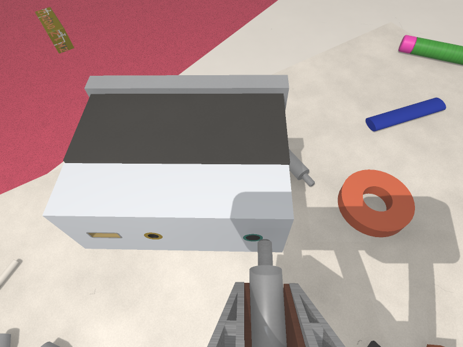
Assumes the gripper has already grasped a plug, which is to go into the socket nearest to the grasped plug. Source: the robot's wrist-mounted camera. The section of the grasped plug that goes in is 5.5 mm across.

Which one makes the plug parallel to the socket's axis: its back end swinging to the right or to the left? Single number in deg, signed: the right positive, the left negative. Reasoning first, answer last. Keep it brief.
Tip at [264, 240]
30 mm back along its center line: [267, 328]
If it were straight, that would be at [267, 328]
The difference has a component of 0.0 px to the right
At about 3.05 px/mm, that's 0.0 / 3.05 = 0.0 mm
Its back end leans asin(0.0 / 30) = 0° that way
Answer: 0

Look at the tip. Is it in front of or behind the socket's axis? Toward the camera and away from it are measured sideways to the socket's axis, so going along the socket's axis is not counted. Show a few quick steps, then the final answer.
Tip at [264, 240], socket at [252, 237]
Gap along the axis ≈ 3.5 mm
Pushed straight in, it lands at [264, 232]
Its miss has a component of 5.5 px toward the viewer
Scale that way ≈ 0.94 px/mm
Offset = 5.5 / 0.94 = 5.9 mm
Answer: in front

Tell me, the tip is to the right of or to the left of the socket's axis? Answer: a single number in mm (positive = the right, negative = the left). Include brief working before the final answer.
Tip at [264, 240], socket at [252, 237]
Gap along the axis ≈ 3.5 mm
Pushed straight in, it lands at [264, 232]
Its miss has a component of 11.5 px to the right
Scale that way ≈ 2.51 px/mm
Offset = 11.5 / 2.51 = 4.6 mm
Answer: 4.6
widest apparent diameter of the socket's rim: 15 px
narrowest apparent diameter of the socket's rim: 5 px
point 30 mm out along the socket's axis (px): [253, 318]
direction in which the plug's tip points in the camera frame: [0.03, -0.84, 0.55]
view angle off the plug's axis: 69°
